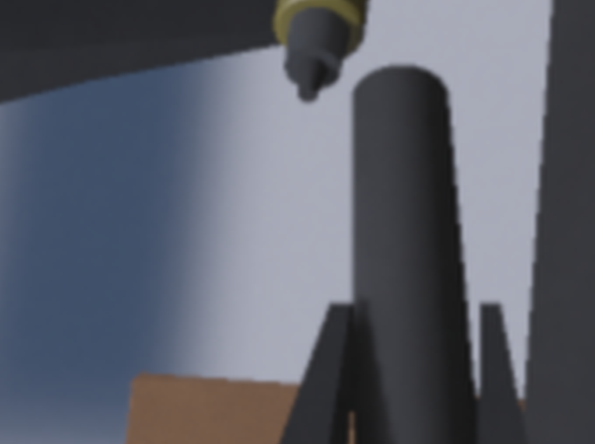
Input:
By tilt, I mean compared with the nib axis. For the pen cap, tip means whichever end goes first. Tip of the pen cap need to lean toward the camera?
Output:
No

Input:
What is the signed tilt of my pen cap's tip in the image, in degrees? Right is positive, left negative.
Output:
-6°

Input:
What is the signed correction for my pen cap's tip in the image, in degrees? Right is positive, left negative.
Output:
6°

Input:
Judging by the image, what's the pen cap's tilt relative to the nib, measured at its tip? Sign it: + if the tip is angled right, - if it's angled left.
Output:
-6°

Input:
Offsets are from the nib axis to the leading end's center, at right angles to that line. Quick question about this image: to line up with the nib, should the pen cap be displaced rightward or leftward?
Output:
It should be displaced leftward.

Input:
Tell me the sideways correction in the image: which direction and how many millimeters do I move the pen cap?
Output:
Left, 12.5 mm

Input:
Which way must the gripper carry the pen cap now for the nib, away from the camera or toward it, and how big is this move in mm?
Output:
Away from the camera, 4.8 mm.

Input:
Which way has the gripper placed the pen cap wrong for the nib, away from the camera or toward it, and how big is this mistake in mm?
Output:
Toward the camera, 4.8 mm.
